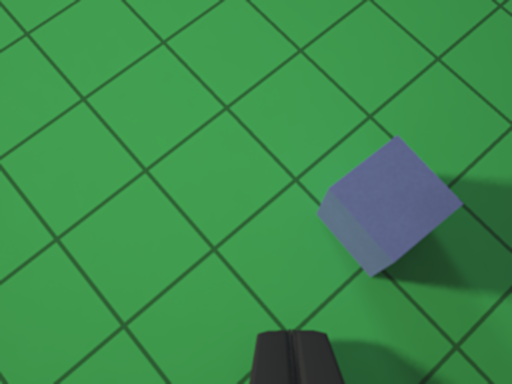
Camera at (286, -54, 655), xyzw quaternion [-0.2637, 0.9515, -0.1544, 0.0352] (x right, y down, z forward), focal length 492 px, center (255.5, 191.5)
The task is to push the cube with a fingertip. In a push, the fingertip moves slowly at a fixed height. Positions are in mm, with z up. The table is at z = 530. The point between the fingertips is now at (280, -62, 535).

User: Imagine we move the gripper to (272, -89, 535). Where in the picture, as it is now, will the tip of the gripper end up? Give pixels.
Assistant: (374, 256)

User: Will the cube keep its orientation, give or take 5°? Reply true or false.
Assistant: false

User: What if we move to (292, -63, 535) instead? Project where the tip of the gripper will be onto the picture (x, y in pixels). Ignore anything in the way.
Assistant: (247, 305)
